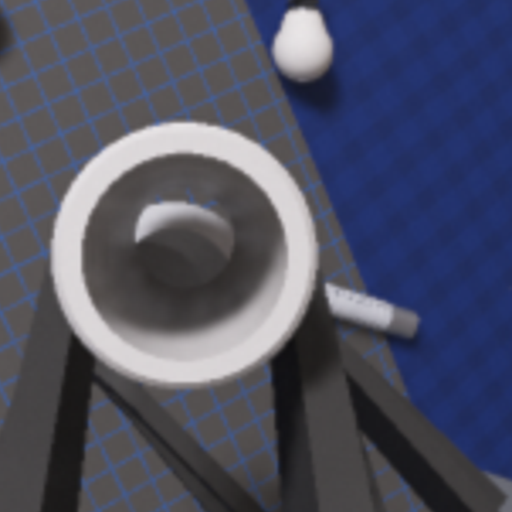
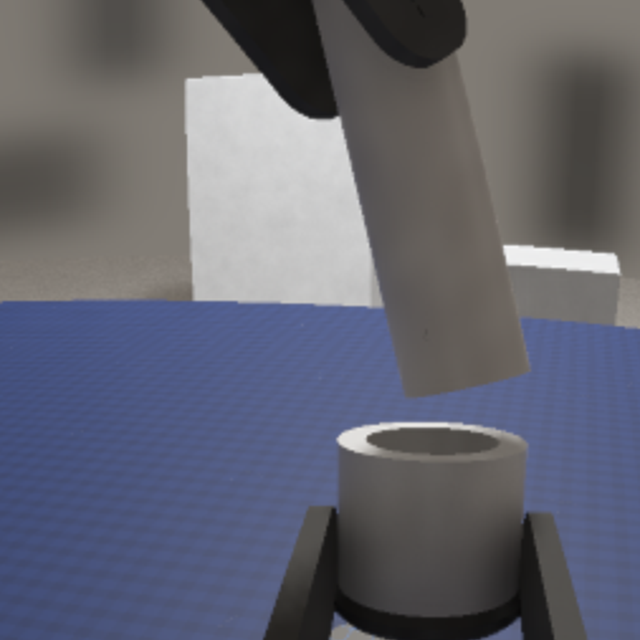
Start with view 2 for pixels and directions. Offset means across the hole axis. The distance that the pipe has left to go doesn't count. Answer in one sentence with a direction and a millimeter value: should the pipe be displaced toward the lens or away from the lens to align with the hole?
It should be displaced 6.6 mm toward the lens.

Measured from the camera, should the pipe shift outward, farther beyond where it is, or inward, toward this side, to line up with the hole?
Inward

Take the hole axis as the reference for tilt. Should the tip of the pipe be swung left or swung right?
It should be swung left.

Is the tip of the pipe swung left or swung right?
It's swung right.

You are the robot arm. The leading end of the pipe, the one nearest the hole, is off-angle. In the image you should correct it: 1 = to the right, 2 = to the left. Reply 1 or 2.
2

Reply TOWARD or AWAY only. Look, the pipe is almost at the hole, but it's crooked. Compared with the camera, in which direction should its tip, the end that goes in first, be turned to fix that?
AWAY

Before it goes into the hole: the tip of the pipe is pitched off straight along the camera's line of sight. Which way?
Toward the lens

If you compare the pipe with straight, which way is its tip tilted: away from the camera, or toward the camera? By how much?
Toward the camera, 4 degrees

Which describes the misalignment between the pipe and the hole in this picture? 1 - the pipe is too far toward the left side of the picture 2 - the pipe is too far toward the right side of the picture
2

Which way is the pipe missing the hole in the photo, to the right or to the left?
It's missing it to the right.

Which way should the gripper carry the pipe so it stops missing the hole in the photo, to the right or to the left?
It should carry it to the left.
